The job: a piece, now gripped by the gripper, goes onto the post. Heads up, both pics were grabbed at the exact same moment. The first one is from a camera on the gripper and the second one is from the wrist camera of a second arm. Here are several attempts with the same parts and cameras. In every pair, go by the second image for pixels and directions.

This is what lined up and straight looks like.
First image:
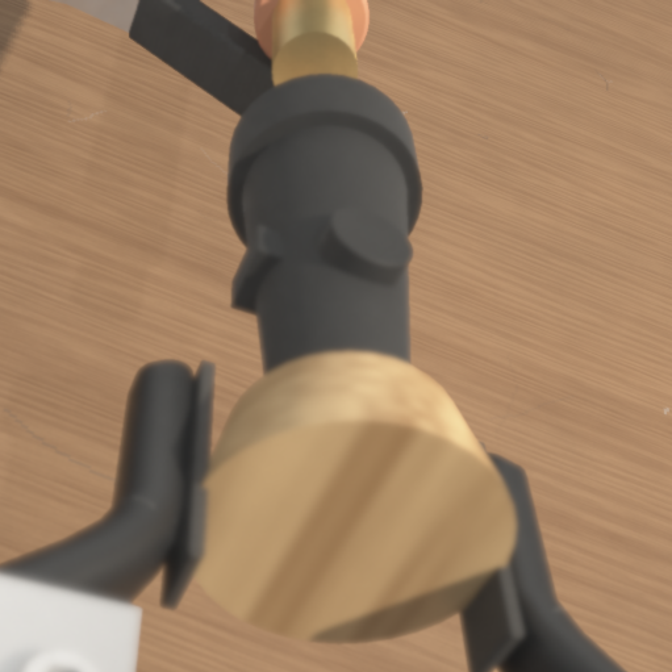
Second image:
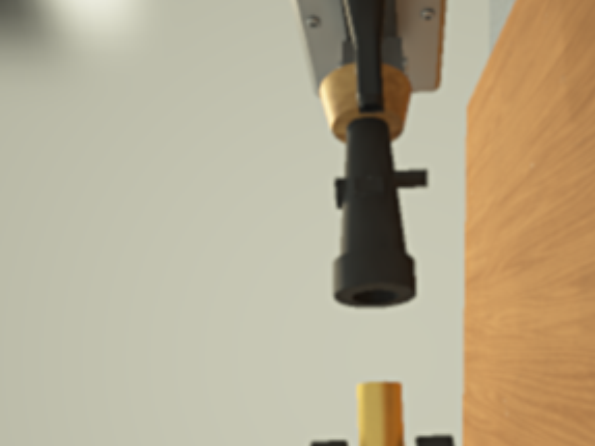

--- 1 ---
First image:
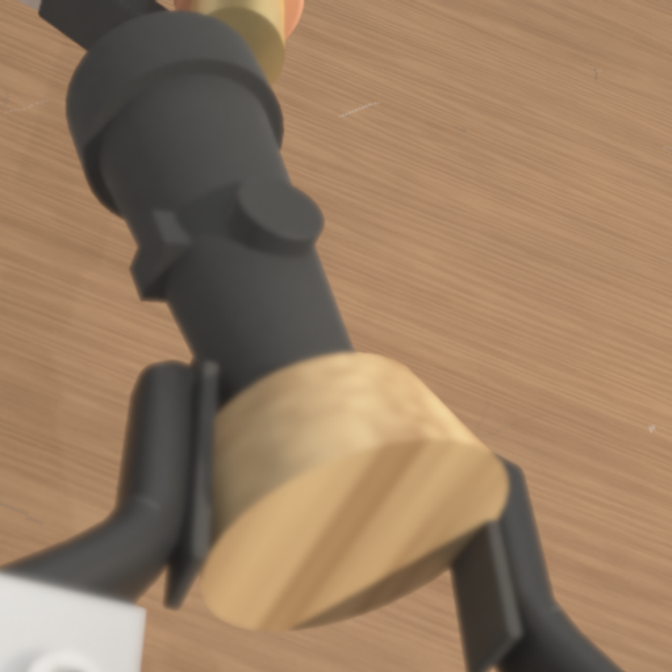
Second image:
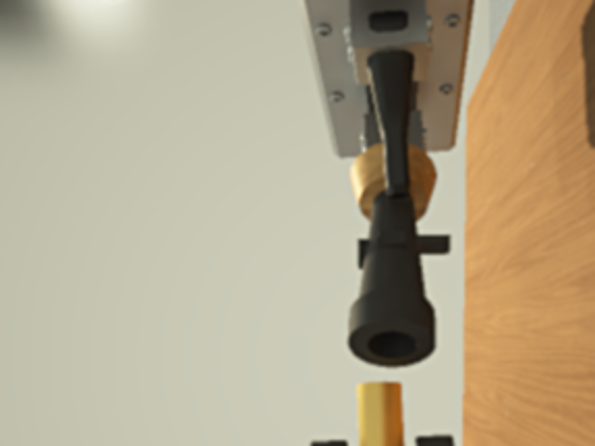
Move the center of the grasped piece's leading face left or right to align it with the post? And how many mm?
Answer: left, 4.1 mm
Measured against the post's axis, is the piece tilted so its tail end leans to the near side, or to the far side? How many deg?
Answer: far side, 21°

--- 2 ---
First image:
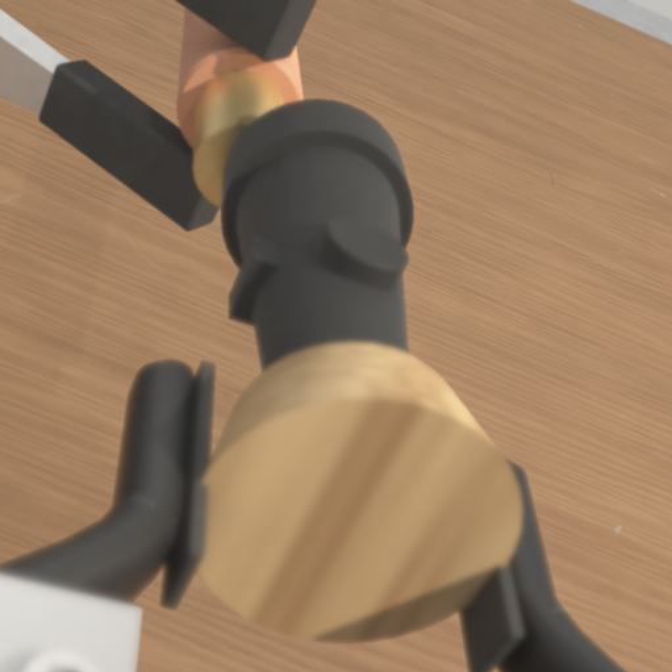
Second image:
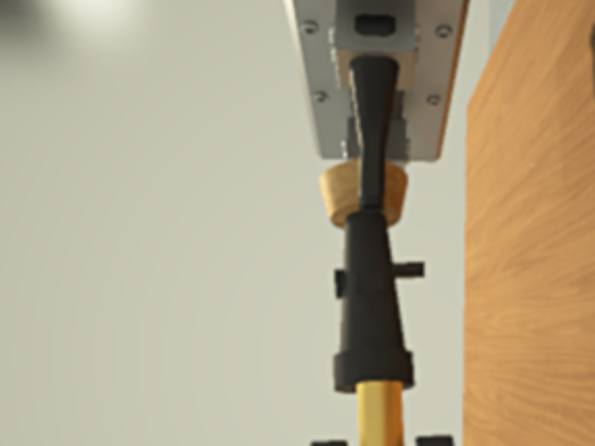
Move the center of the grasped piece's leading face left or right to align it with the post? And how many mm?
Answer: right, 1.3 mm
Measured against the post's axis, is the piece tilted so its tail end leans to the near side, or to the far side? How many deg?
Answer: near side, 1°

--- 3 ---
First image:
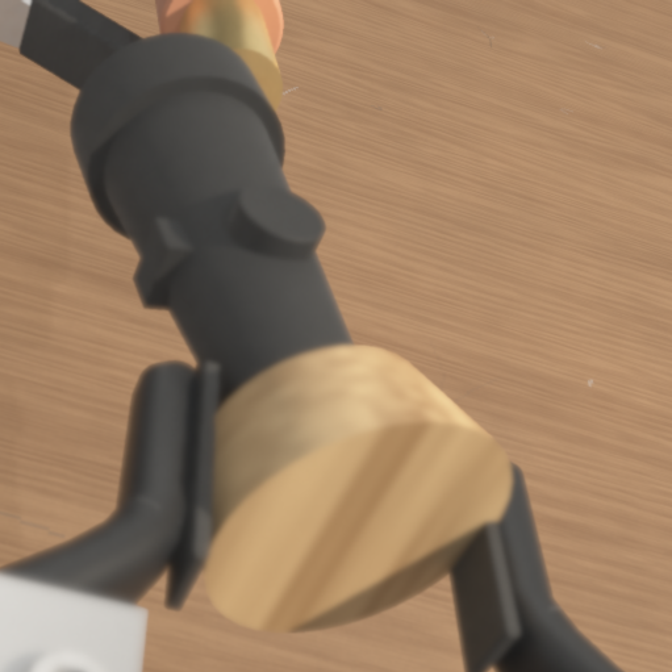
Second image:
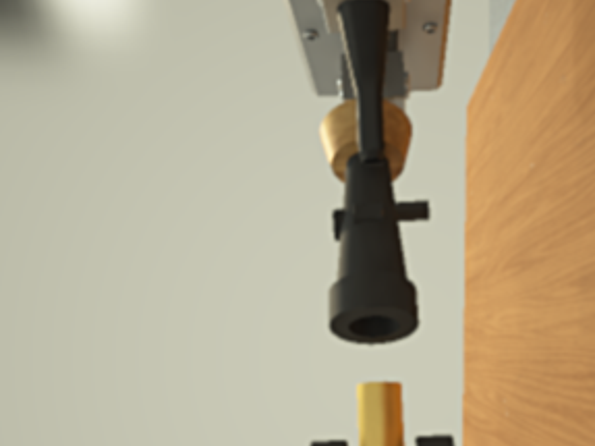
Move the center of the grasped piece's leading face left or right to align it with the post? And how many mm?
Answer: right, 0.7 mm
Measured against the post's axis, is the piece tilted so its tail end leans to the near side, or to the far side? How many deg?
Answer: far side, 11°
